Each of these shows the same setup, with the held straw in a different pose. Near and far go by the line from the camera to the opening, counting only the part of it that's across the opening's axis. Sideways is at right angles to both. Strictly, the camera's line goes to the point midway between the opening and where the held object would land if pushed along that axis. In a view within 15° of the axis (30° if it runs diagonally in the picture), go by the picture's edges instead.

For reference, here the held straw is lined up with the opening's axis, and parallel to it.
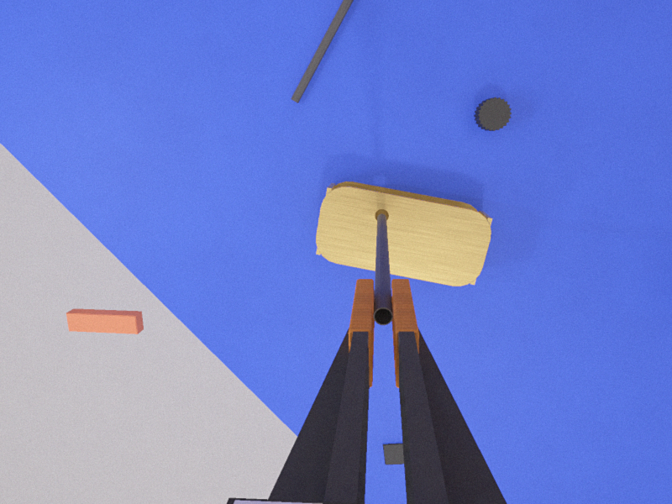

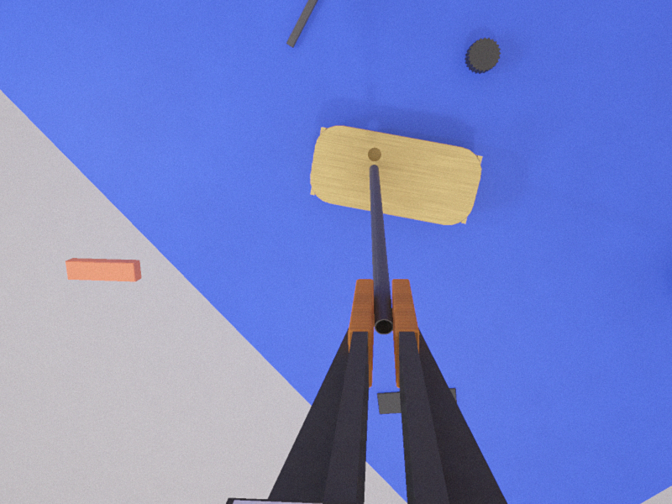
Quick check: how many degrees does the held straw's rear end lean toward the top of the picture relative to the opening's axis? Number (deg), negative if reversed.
-13
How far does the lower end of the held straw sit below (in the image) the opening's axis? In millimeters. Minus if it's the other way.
+7.7
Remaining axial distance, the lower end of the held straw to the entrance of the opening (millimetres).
Can't tell exactly when looking along the axis: probably 11 to 44 mm. A side view would settle it.

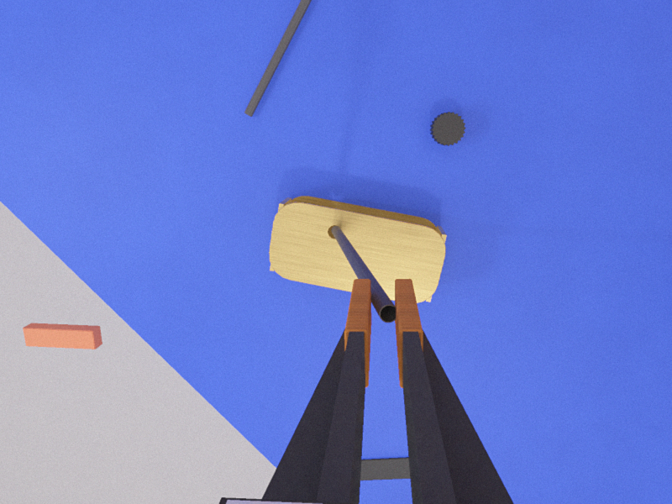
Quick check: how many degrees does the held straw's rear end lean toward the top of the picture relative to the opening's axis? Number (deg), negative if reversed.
+3
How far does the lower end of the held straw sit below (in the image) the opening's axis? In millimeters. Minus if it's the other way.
-1.4
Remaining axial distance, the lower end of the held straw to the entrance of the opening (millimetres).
Can't tell exactly when looking along the axis: probably 0 to 15 mm. A side view would settle it.

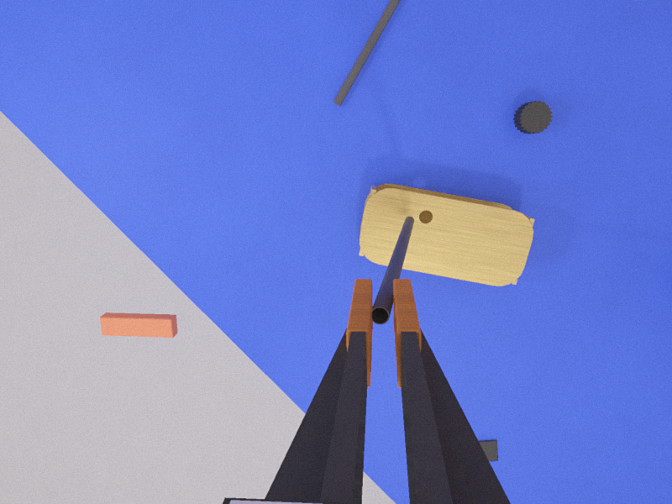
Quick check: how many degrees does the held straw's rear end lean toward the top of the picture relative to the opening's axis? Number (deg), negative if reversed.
0
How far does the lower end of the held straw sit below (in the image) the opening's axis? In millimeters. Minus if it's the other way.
-0.2
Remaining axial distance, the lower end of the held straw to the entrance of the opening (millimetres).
Can't tell exactly when looking along the axis: probably 0 to 31 mm. A side view would settle it.

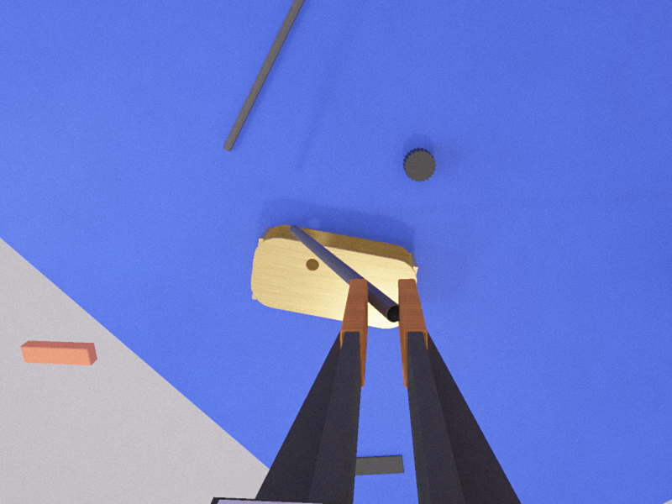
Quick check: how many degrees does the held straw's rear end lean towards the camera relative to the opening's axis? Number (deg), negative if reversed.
+15
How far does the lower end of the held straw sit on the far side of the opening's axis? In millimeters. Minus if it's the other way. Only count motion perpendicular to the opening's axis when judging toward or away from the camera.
-23.6
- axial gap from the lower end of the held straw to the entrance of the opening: 14.7 mm

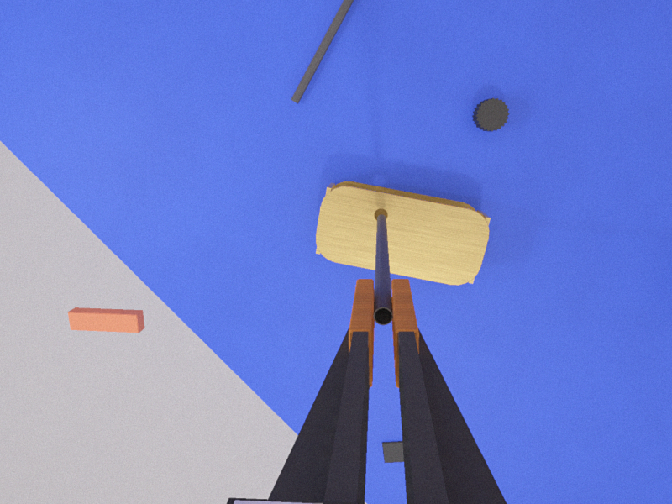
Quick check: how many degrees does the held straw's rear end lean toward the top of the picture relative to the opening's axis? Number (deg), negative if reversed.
0
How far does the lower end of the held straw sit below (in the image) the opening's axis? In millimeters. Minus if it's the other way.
+0.2
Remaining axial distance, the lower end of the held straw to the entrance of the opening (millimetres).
Can't tell exactly when looking along the axis: probably 0 to 26 mm. A side view would settle it.

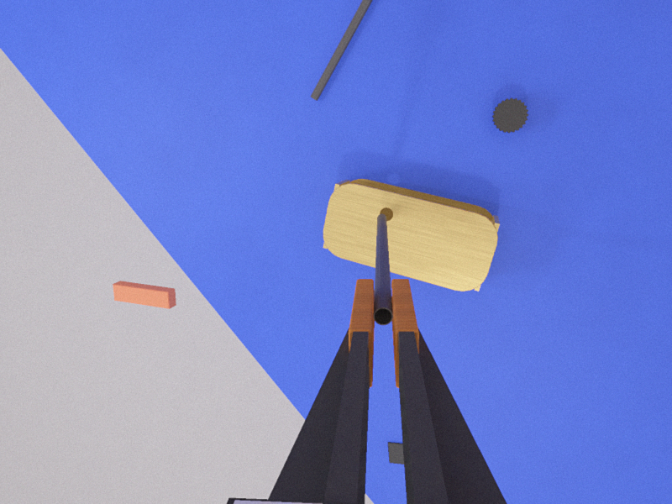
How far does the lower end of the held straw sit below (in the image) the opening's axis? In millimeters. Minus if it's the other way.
+0.6
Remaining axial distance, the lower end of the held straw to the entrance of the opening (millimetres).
Can't tell exactly when looking along the axis: probably 0 to 26 mm. A side view would settle it.

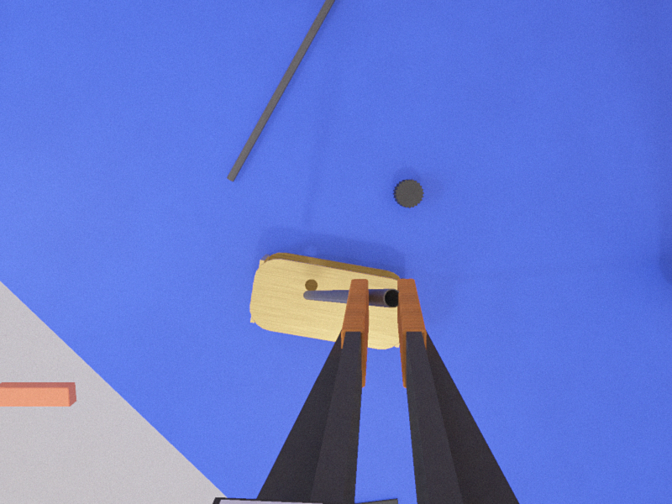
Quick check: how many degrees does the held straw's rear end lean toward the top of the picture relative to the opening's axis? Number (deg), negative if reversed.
+13
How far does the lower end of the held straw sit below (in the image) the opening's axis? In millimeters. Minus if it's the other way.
-0.5
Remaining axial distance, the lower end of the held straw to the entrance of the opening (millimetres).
Can't tell exactly when looking along the axis: probably 12 to 46 mm. A side view would settle it.
